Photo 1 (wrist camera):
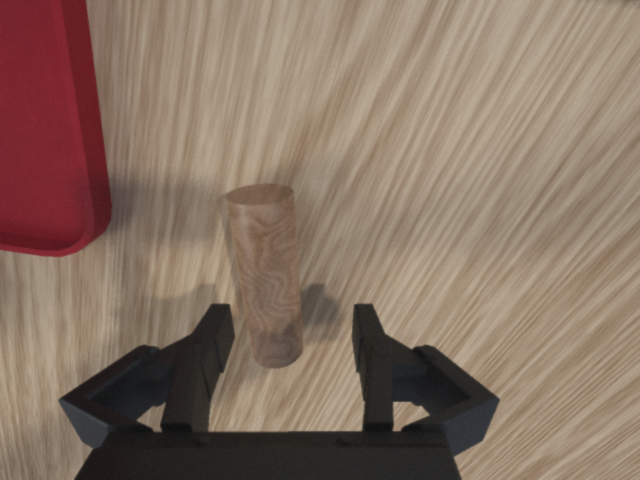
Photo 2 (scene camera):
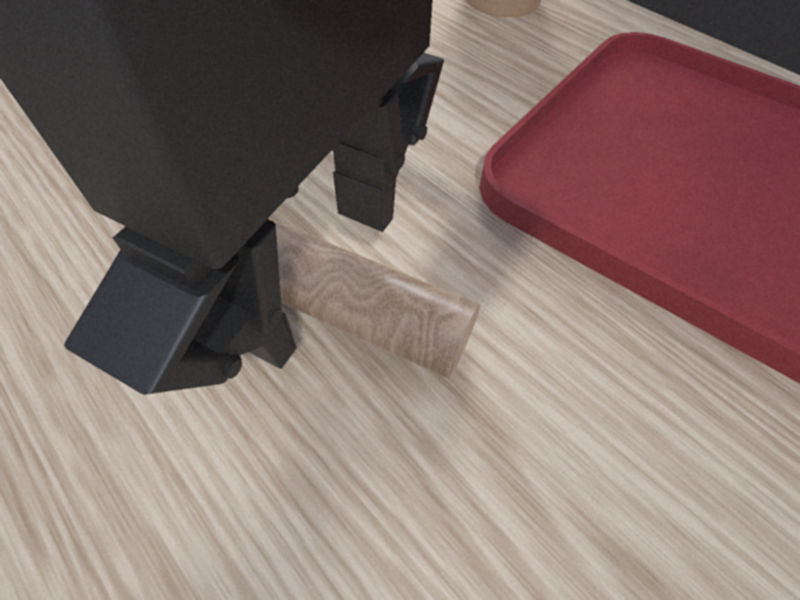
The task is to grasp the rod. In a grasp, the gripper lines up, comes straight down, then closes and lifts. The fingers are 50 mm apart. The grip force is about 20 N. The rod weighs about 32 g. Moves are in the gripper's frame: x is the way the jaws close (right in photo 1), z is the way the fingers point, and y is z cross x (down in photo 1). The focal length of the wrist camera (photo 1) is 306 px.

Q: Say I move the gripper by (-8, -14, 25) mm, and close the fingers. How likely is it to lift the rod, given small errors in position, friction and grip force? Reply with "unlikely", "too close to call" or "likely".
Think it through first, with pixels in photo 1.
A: Open fingertips: (224, 262) and (330, 262)
Their height above the table: 13 mm
Way in: clear.
The fingers overlap it by 15 mm from their tips.
Width at the pads: 28 mm
Once gripped, the pads press on it head-on.
Weight: about 32 g
Center of mass: (270, 280), 10 mm horizontally from the middle of where it's gripped
The pads can hold that.
Answer: likely
